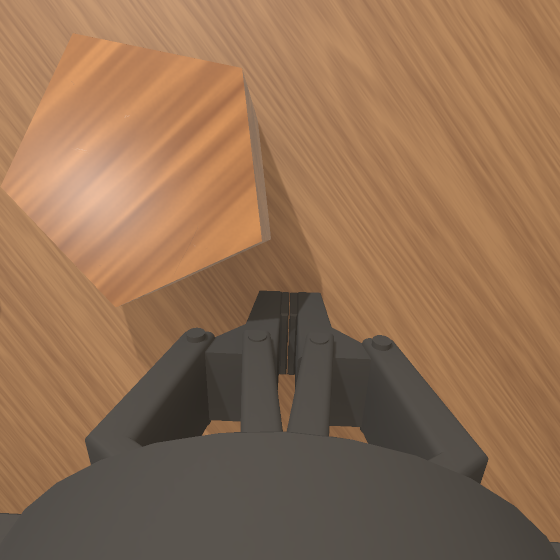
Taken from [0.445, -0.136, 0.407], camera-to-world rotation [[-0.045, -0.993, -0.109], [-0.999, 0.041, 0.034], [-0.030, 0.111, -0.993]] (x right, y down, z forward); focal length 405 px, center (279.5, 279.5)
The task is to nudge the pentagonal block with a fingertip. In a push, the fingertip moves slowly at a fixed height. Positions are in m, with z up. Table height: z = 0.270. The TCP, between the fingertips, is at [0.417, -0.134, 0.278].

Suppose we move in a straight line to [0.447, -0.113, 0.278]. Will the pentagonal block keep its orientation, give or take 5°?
Yes
